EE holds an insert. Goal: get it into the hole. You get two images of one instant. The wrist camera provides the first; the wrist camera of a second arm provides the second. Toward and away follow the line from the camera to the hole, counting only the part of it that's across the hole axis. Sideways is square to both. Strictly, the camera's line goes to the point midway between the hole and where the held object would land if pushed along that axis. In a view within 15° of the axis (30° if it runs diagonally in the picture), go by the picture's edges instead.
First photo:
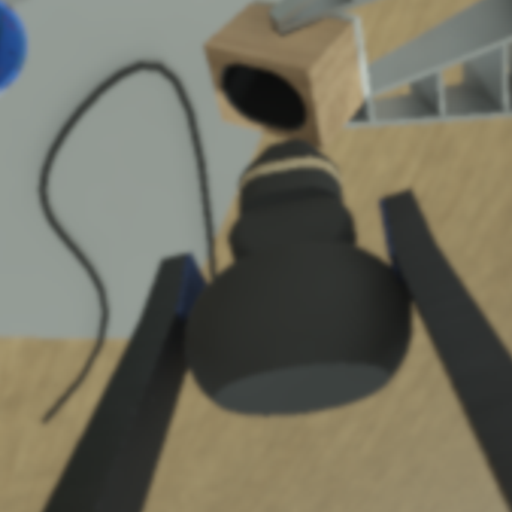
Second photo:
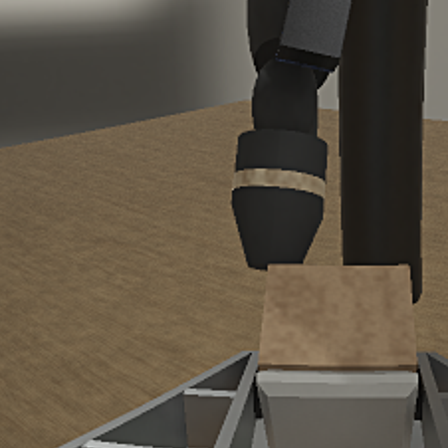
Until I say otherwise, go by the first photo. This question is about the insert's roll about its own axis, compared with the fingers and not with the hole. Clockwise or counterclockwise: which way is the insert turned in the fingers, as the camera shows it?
clockwise
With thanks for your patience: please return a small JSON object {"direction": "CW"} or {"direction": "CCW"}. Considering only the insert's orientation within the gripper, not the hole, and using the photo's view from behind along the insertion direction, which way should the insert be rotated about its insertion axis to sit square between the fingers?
{"direction": "CCW"}
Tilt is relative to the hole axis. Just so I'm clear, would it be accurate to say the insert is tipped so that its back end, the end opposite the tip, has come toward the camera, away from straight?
Yes
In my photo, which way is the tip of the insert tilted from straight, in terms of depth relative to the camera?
Away from the camera
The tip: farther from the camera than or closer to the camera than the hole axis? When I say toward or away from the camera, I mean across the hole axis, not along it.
Farther
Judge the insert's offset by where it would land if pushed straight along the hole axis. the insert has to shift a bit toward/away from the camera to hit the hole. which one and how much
toward, 3 mm
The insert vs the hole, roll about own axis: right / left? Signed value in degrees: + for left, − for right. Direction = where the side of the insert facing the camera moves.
+3
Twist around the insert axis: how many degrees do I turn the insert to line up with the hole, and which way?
3°, clockwise
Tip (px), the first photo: (287, 155)
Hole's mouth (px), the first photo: (261, 97)
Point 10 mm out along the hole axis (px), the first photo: (236, 124)
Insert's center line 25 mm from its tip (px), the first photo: (292, 230)
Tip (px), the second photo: (273, 268)
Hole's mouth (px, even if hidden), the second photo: (339, 317)
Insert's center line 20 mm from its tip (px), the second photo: (283, 155)
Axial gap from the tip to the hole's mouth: 5 mm
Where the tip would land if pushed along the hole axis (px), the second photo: (271, 288)
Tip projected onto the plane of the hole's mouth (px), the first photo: (298, 143)
